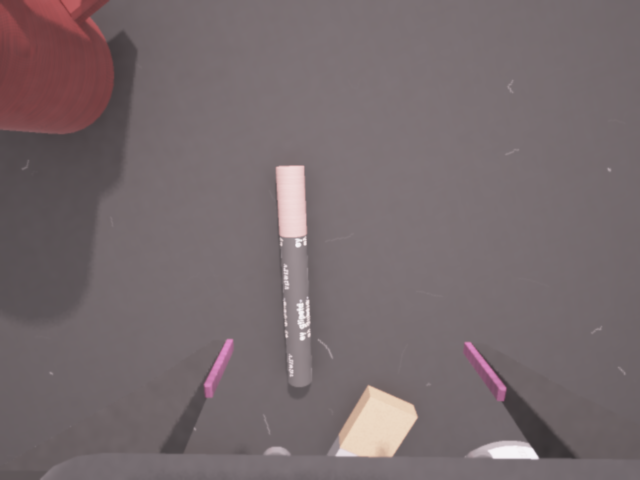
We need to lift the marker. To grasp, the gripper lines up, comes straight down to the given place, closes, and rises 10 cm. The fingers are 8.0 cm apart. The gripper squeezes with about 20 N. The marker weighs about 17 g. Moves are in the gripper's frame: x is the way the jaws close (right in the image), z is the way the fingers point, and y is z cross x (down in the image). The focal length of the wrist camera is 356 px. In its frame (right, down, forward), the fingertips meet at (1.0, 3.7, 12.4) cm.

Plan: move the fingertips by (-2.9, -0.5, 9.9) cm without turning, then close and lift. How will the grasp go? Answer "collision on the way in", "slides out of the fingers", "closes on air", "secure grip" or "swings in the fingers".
secure grip
